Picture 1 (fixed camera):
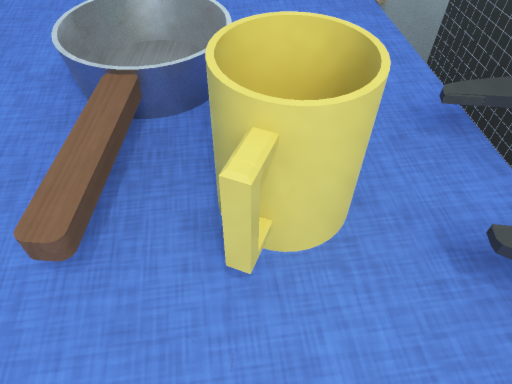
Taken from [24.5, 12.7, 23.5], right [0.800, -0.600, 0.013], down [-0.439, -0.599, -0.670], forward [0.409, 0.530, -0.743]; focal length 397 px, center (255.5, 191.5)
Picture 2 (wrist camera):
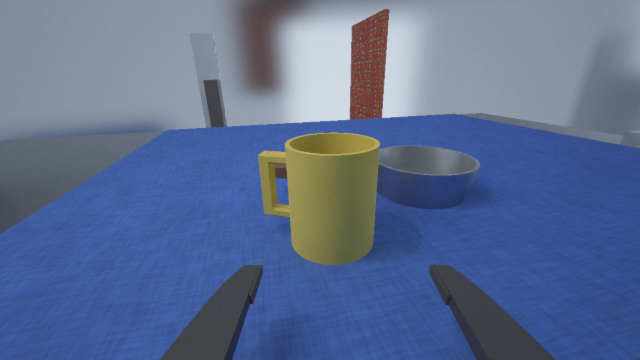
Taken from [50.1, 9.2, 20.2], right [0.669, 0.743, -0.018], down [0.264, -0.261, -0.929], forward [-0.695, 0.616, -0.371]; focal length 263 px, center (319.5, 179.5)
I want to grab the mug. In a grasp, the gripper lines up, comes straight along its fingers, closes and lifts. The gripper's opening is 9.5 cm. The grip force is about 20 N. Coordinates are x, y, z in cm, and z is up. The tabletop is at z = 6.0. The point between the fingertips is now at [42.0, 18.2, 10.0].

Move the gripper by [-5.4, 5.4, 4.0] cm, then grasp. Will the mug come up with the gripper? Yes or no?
Yes

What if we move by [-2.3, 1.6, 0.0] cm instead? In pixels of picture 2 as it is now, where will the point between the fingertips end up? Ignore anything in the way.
[336, 239]

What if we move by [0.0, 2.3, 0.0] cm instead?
[370, 251]

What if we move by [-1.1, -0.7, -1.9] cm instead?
[323, 290]
